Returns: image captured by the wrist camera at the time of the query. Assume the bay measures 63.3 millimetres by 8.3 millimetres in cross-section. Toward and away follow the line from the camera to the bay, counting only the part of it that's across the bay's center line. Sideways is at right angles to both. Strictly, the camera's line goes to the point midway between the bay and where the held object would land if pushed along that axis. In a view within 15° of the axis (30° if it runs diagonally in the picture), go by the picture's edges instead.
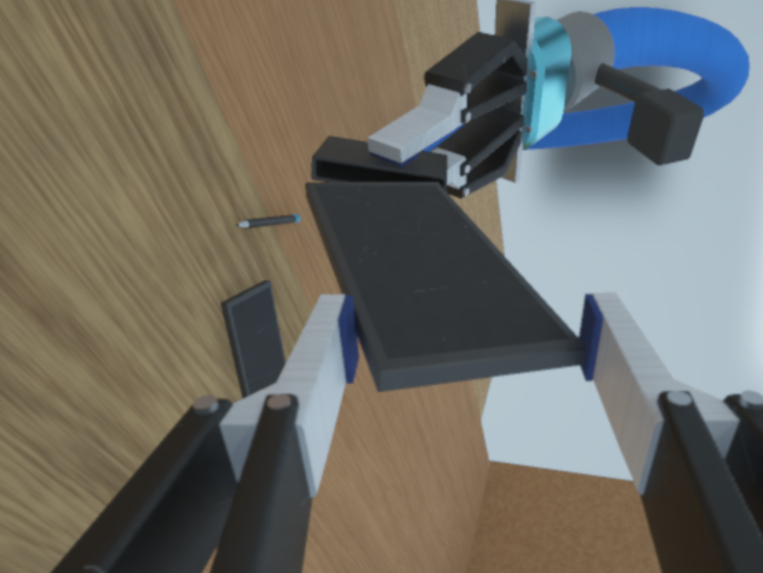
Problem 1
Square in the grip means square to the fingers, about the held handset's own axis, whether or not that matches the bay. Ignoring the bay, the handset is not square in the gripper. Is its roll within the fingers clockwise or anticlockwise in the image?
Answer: Clockwise
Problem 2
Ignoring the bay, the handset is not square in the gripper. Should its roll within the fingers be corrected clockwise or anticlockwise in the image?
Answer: Anticlockwise
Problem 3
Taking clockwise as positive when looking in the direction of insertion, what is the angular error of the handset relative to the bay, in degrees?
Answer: -3°
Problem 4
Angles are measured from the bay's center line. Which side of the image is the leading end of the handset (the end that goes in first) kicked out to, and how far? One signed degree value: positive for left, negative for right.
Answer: 19°
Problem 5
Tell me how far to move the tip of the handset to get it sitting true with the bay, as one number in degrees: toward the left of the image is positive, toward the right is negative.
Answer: -19°
